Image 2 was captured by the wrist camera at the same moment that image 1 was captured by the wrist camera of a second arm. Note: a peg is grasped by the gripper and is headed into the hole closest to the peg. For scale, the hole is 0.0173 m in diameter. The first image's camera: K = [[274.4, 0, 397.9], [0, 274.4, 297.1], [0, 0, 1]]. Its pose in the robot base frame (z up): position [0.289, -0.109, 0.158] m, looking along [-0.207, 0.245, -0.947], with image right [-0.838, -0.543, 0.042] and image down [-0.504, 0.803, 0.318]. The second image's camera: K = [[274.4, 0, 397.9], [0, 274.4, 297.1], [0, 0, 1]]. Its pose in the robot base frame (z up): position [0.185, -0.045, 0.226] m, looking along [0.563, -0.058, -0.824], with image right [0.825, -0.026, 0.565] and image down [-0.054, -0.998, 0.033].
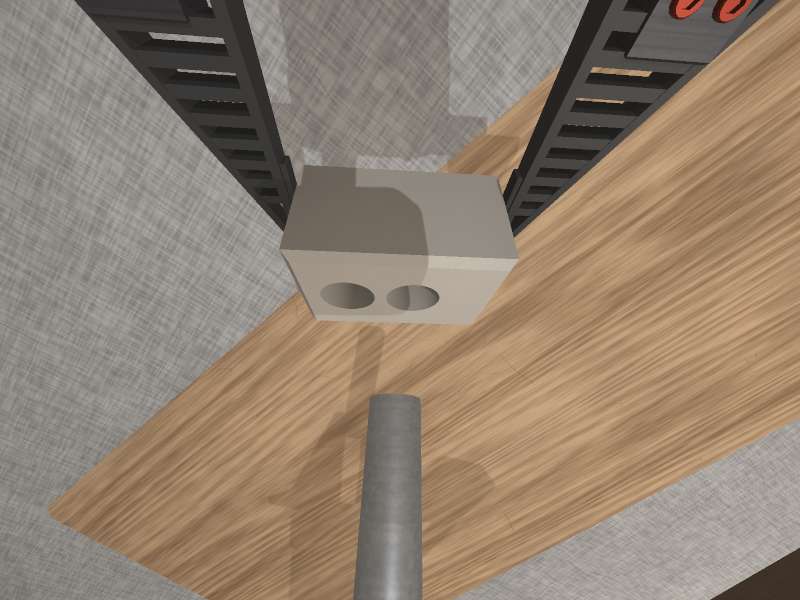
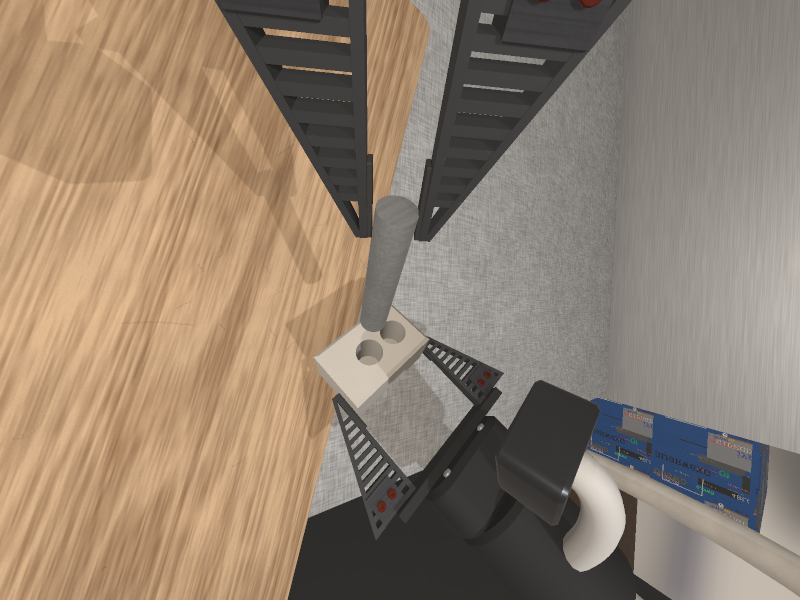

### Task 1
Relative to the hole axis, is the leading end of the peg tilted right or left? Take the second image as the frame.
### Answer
left
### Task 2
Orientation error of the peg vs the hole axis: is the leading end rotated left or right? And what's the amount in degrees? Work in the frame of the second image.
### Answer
left, 3°
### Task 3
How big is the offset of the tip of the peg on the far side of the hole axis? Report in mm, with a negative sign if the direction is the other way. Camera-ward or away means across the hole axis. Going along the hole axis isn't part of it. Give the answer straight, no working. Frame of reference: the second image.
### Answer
6.7
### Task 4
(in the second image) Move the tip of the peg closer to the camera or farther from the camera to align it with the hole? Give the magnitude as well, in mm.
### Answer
closer, 6.7 mm
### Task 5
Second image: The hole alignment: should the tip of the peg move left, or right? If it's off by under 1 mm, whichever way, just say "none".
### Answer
none
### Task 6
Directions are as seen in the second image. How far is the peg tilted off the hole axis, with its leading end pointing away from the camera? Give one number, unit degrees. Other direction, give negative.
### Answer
1
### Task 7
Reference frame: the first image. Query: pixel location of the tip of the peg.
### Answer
(395, 399)
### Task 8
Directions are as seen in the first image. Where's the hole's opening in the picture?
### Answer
(412, 299)
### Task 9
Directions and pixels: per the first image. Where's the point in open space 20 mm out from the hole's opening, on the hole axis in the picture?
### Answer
(414, 359)
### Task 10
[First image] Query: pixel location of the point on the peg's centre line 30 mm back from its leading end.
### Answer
(390, 537)
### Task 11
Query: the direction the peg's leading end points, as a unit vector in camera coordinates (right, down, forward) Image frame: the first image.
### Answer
[0.03, -0.85, 0.53]
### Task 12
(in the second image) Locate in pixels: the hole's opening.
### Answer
(369, 352)
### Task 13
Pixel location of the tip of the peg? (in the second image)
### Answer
(373, 320)
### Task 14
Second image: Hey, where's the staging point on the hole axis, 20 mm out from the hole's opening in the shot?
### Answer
(370, 338)
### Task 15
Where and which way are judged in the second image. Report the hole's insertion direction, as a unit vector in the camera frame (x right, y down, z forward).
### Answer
[-0.12, 0.54, 0.83]
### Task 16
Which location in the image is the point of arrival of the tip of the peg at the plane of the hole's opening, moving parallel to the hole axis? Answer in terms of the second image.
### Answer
(370, 342)
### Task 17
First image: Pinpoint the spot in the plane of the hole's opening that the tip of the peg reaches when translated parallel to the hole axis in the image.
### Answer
(396, 304)
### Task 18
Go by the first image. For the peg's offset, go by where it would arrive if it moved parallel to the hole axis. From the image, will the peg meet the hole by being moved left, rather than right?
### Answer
No
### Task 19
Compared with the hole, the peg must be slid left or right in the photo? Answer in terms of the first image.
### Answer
Right
